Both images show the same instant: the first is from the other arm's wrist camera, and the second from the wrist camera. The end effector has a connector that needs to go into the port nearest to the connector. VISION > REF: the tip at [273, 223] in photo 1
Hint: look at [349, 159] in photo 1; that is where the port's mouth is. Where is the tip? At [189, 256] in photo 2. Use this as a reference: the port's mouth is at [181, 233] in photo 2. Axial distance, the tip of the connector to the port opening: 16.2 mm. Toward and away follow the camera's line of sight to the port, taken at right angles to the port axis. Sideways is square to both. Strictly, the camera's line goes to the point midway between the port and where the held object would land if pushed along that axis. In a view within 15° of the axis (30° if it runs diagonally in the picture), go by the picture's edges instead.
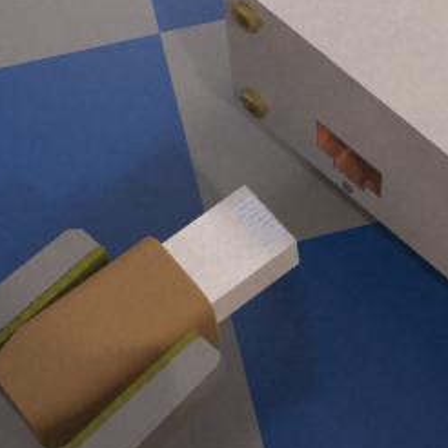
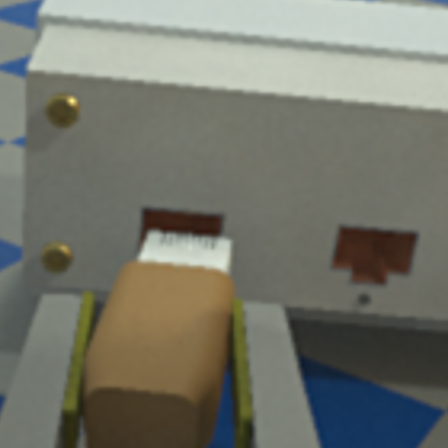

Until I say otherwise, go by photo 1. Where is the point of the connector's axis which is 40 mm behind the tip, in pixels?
[32, 398]
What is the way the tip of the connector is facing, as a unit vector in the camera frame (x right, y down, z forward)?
[0.76, -0.55, 0.34]
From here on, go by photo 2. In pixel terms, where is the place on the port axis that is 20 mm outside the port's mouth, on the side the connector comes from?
[180, 293]
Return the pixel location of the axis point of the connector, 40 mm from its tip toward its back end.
[144, 417]
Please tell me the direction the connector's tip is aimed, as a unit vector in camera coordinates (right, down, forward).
[0.12, -0.49, 0.86]
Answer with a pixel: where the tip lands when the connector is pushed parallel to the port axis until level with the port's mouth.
[189, 209]
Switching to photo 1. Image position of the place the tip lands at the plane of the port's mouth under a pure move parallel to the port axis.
[353, 149]
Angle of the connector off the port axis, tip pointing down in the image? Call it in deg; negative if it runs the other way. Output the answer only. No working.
+6.4
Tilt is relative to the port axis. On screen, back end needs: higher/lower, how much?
Lower, 6.4°
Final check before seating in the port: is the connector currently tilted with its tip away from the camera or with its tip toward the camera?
It is tilted with its tip 3.2° toward the camera.
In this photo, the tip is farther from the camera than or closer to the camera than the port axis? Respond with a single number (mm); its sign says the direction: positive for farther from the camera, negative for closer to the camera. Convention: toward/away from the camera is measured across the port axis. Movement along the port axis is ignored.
-4.2
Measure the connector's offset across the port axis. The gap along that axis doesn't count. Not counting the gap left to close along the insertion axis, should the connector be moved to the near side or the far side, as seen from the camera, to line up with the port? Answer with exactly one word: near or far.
far
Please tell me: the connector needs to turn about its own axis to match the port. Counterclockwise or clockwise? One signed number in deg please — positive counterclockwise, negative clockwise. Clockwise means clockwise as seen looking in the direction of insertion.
-2.8
